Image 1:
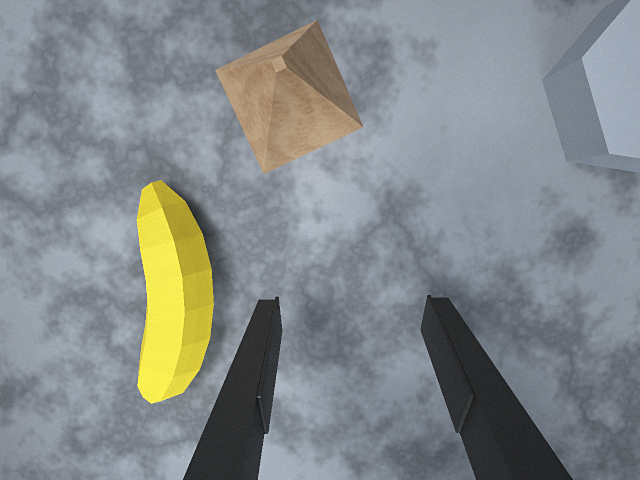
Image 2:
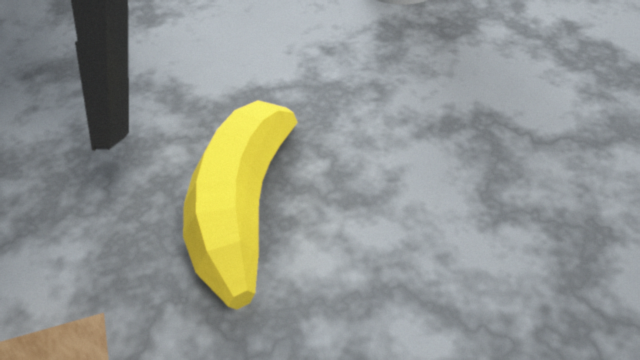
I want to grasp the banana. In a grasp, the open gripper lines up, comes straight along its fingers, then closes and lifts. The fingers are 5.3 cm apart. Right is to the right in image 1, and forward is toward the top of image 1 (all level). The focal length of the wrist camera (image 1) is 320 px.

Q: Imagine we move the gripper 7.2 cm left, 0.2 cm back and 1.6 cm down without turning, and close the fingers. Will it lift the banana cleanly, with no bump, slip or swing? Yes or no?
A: Yes

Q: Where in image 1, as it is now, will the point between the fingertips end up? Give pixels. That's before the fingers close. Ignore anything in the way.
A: (179, 304)

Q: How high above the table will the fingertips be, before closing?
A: 1.3 cm

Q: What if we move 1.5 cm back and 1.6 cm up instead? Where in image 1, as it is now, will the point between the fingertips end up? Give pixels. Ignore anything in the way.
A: (355, 374)
